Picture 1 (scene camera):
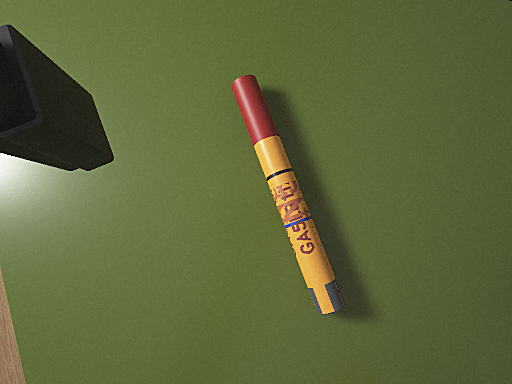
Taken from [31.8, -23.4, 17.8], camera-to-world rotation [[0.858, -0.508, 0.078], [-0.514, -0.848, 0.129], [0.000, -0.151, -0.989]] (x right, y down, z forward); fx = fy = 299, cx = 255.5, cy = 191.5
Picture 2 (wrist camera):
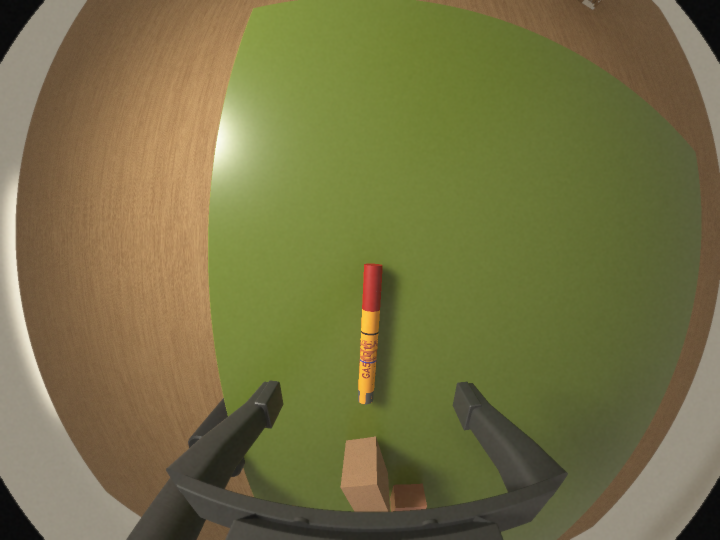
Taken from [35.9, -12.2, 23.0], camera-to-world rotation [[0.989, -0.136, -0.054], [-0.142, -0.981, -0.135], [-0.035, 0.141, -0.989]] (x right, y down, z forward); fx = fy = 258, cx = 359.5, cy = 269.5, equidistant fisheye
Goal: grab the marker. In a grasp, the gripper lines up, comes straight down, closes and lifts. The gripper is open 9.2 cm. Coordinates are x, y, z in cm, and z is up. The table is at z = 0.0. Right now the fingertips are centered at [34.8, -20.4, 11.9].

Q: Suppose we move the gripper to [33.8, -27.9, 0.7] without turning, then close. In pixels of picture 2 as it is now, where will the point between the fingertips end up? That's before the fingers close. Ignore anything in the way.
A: [368, 392]

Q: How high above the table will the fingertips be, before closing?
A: 0.7 cm

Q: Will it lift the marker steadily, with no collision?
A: Yes.

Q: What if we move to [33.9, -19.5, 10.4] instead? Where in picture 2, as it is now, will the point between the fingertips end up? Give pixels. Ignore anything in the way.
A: [350, 371]

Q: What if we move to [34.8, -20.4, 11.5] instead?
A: [368, 394]

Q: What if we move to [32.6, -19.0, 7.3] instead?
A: [333, 343]

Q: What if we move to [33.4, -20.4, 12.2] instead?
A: [340, 404]

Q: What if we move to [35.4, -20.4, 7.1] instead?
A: [377, 355]

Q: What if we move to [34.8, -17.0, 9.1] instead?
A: [360, 319]

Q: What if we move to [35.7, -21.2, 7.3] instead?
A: [383, 366]

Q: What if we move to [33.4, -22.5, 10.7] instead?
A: [349, 416]
